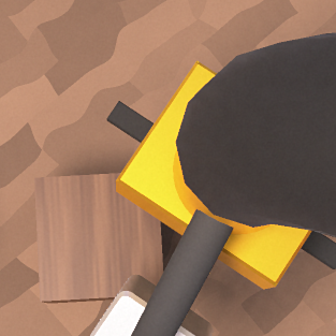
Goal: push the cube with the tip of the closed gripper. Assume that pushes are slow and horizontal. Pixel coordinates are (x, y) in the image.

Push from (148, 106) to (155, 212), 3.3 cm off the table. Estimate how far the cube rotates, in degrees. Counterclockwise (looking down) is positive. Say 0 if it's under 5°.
-29
